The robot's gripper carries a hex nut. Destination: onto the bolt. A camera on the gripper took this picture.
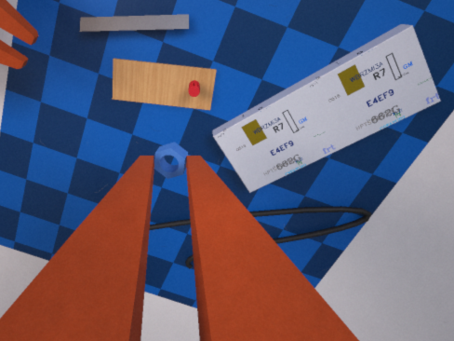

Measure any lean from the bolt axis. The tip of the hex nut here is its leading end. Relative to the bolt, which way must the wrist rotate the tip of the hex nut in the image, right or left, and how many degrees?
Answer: Left, 10 degrees
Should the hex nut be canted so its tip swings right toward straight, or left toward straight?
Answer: Left
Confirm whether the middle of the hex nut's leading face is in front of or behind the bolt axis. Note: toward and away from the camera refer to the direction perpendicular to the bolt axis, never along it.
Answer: behind
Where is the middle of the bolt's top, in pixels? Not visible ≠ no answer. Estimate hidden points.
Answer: [194, 91]
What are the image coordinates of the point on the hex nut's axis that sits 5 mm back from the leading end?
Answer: [170, 161]
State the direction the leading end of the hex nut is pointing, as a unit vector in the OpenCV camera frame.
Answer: [0.25, -0.38, 0.89]
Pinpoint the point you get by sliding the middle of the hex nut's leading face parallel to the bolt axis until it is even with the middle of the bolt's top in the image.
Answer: [181, 99]
